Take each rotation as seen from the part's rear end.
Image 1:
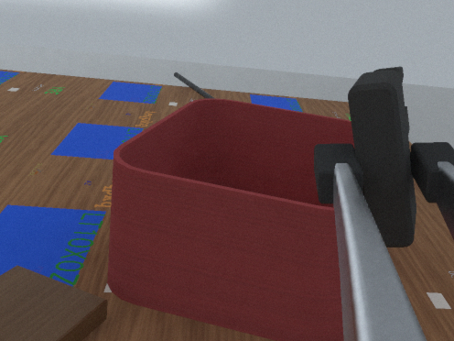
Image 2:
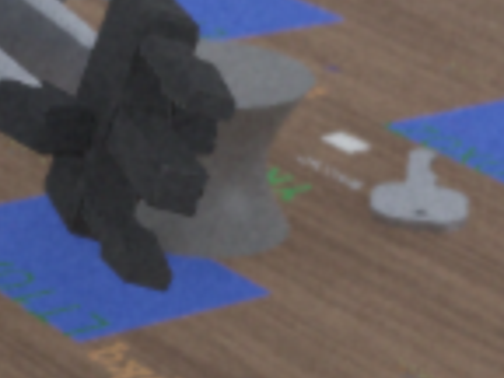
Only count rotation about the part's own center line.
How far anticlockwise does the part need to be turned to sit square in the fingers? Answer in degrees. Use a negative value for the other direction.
-8
